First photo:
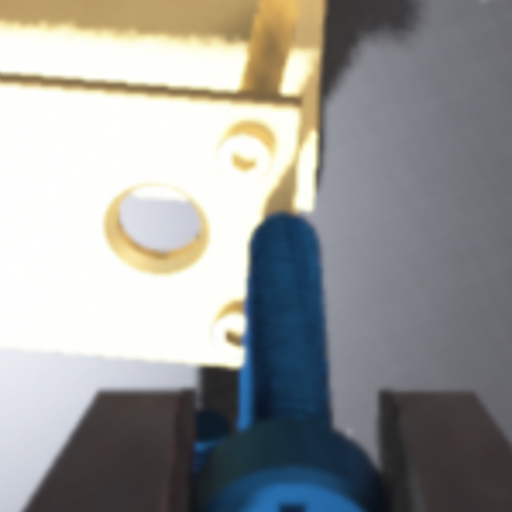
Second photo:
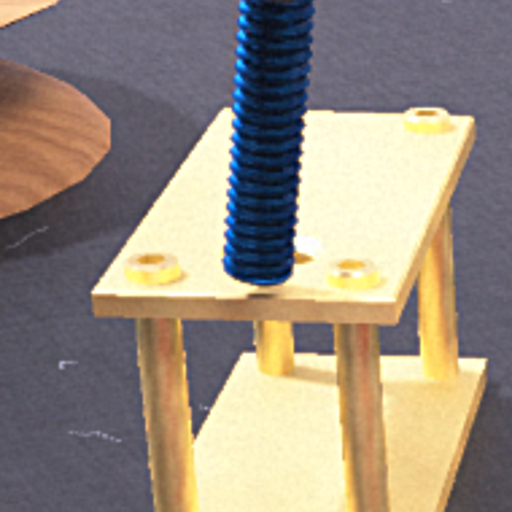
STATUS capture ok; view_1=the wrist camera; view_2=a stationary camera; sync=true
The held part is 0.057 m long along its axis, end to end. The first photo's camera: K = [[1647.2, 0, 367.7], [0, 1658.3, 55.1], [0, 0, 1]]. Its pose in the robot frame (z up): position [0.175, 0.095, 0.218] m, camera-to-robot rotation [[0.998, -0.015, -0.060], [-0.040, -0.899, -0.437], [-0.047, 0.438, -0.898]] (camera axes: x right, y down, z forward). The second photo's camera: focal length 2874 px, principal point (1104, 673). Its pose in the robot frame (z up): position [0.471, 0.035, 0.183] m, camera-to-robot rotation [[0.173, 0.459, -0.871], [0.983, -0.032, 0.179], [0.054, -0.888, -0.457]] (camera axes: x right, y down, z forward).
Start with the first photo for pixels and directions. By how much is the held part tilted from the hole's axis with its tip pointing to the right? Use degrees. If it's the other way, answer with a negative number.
-4
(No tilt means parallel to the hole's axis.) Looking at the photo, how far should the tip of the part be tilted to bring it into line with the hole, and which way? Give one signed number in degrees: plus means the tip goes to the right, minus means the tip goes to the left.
4°
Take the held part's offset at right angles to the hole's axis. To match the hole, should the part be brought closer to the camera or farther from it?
Farther
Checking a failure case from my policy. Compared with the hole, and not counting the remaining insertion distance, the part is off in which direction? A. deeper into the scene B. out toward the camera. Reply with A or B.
B
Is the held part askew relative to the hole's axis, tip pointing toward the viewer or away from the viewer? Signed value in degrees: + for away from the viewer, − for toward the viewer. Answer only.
10
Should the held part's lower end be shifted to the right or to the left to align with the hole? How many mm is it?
13.4 mm left
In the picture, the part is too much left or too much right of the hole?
Too much right
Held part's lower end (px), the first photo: (283, 244)
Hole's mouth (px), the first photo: (156, 229)
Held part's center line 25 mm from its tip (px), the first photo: (285, 356)
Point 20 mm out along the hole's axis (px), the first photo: (122, 341)
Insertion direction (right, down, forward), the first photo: [0.05, -0.44, 0.90]
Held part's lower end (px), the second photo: (257, 271)
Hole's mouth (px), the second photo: (273, 250)
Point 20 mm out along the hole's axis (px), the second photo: (259, 81)
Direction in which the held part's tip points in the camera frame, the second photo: [-0.22, 0.83, 0.52]
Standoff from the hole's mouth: 2.3 mm
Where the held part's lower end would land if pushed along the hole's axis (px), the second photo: (259, 291)
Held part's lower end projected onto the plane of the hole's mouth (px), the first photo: (285, 232)
